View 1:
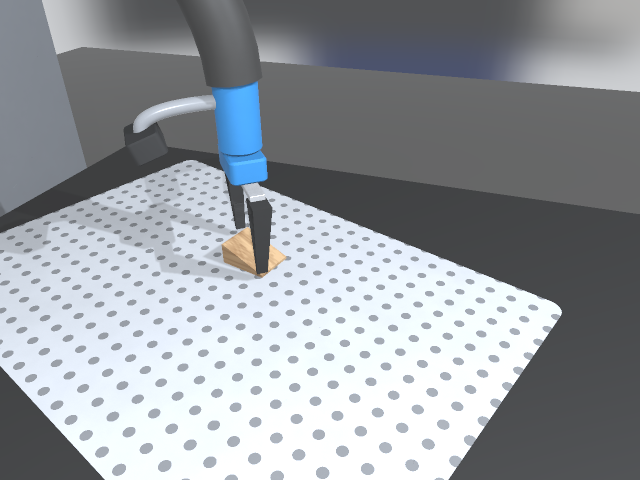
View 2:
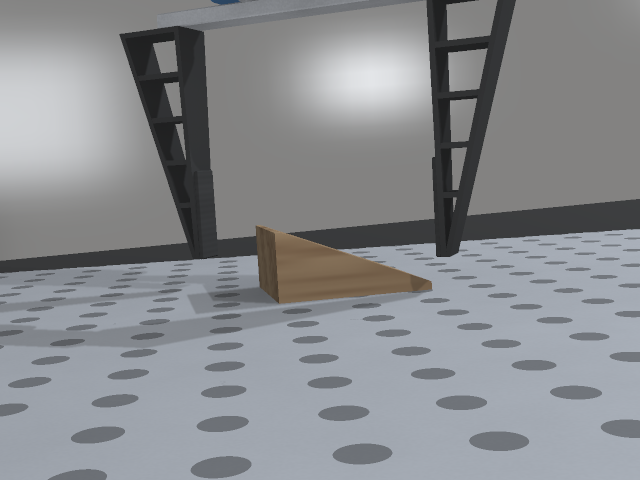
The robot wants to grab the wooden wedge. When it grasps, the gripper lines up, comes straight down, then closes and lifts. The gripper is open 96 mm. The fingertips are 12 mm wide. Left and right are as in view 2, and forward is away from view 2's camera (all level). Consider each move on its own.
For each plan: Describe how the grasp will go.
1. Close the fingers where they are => It slips out of the fingers as they lift.
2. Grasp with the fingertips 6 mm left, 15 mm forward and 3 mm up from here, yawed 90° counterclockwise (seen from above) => It slips out as the fingers close.
